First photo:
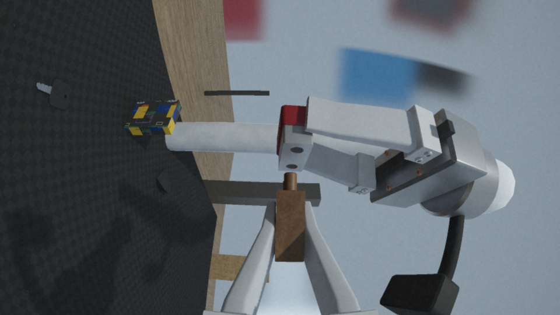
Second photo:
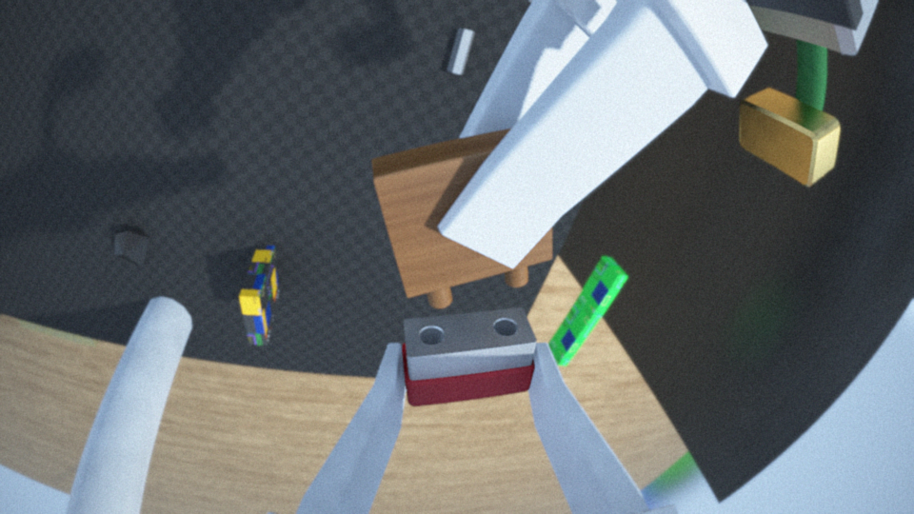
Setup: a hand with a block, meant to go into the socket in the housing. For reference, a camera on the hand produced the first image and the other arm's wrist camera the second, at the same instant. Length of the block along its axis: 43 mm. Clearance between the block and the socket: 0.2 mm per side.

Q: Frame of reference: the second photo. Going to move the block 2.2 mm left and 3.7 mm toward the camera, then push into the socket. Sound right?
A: Not yet. Tilt the block's back end 9 degrees right and 2 degrees away from the camera, pivoting on its leading end. Turn it 4 degrees clockwise, as seen from its back end. Then make that move, and push it straight in.
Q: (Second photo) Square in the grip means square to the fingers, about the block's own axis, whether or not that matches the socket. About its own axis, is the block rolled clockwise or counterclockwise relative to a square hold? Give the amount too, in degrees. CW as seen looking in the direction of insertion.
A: 1 degree clockwise
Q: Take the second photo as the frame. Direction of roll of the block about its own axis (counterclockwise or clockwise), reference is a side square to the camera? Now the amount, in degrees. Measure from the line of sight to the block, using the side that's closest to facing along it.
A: 10 degrees counterclockwise
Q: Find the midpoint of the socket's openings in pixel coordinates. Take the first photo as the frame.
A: (293, 159)
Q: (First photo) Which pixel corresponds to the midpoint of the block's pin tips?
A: (289, 177)
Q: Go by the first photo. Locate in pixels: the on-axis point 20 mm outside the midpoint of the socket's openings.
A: (294, 192)
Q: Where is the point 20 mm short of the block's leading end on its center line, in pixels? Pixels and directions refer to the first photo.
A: (288, 213)
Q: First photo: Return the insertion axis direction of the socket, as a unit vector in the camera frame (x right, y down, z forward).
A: [0.02, -0.91, 0.42]
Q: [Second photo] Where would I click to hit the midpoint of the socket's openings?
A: (469, 331)
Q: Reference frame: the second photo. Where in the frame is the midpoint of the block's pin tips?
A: (479, 291)
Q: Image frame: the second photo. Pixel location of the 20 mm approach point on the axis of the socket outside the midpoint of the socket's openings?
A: (472, 277)
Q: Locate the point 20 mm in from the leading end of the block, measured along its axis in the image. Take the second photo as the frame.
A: (470, 232)
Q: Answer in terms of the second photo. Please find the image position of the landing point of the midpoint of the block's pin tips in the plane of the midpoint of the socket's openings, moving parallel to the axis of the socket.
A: (477, 323)
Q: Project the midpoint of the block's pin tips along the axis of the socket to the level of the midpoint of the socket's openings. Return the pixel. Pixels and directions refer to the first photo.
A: (289, 156)
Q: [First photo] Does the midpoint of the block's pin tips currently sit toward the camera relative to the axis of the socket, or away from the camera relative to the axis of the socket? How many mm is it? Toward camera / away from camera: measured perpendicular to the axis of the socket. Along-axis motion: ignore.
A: 3.4 mm toward
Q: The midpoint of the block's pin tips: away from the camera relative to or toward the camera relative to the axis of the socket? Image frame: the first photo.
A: toward
